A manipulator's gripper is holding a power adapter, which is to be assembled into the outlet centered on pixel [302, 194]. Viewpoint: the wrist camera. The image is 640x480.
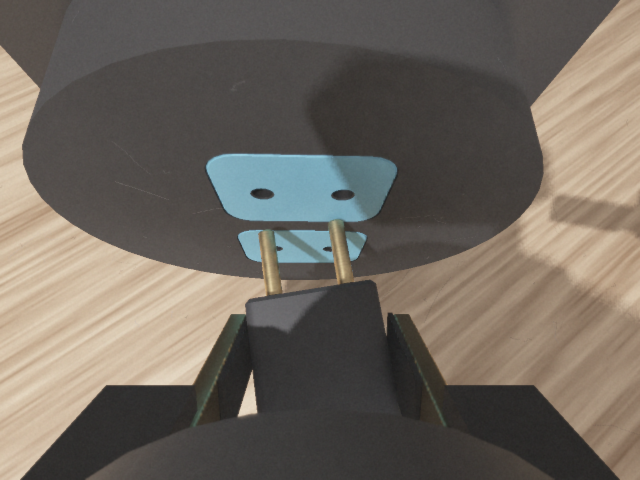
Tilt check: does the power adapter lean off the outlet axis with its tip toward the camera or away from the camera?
toward
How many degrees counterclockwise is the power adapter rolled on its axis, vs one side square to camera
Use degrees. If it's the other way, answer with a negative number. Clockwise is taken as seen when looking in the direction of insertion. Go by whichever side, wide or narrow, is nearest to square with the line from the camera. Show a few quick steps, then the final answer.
Across its tip, its midline runs from (258, 232) to (342, 219)
Square to the camera, that would run from (258, 232) to (342, 219)
So it's rolled about 0°
Answer: 0
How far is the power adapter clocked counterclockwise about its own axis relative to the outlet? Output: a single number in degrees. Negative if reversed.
3
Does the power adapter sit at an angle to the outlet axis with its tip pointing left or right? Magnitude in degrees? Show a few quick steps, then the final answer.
Tip at (300, 226)
30 mm back along its center line: (317, 338)
If it were straight, that would be at (299, 339)
The difference has a component of 19.1 px right
At about 4.02 px/mm, that's 19.1 / 4.02 = 4.8 mm
Its rear end leans asin(4.8 / 30) = 9° that way, so its tip points left
Answer: left, 9 degrees
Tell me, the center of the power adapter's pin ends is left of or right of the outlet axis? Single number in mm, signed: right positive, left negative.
-0.4
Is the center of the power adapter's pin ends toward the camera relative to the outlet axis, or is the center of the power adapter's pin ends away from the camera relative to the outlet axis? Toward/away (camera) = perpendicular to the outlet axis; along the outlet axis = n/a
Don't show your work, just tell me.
away
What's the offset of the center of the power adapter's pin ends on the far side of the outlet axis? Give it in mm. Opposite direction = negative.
14.6
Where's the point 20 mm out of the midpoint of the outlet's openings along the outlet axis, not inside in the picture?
(301, 276)
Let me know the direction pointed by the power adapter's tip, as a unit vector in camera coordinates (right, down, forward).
[-0.16, -0.96, 0.22]
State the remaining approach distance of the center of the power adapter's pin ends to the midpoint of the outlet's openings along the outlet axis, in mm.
1.9 mm
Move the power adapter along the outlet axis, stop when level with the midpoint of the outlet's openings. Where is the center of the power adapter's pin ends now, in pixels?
(300, 219)
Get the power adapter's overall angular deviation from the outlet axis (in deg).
12 degrees
